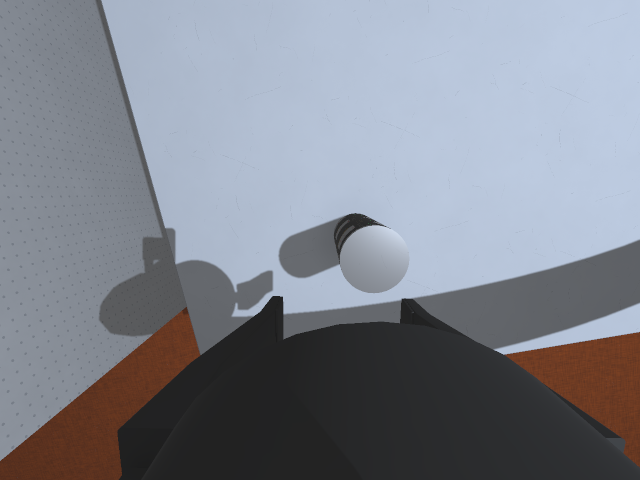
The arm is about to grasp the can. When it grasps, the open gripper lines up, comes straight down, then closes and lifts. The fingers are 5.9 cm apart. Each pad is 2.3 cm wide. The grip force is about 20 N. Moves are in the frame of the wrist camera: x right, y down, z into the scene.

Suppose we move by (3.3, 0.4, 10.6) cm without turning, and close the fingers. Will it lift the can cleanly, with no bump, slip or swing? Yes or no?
No
